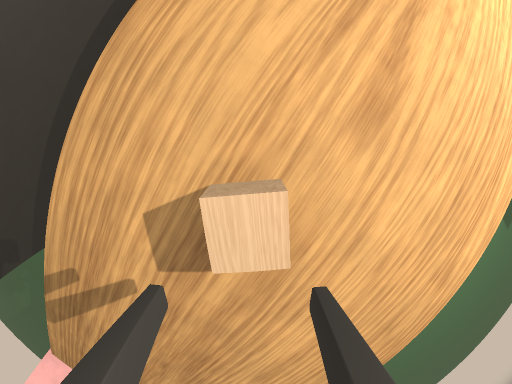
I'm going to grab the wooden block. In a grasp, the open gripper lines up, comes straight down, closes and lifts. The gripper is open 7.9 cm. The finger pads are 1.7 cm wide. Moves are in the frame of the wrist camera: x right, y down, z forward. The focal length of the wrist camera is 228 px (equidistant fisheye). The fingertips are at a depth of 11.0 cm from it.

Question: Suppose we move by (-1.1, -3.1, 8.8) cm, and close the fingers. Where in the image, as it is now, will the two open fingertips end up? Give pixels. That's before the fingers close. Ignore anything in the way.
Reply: (188, 221) and (276, 221)

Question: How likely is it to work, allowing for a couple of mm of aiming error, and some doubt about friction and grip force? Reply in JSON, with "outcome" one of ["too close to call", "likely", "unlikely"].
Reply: {"outcome": "unlikely"}

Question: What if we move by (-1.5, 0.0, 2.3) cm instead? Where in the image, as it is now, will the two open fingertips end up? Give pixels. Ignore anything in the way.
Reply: (157, 278) and (278, 282)

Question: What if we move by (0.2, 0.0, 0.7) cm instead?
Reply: (173, 291) and (311, 292)

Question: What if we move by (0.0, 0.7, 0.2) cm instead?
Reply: (168, 304) and (308, 306)

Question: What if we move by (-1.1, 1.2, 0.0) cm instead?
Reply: (151, 312) and (290, 318)

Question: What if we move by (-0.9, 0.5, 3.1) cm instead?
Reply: (170, 282) and (286, 284)

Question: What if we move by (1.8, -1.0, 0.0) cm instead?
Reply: (196, 283) and (344, 279)

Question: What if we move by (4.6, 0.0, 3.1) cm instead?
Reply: (249, 280) and (362, 272)
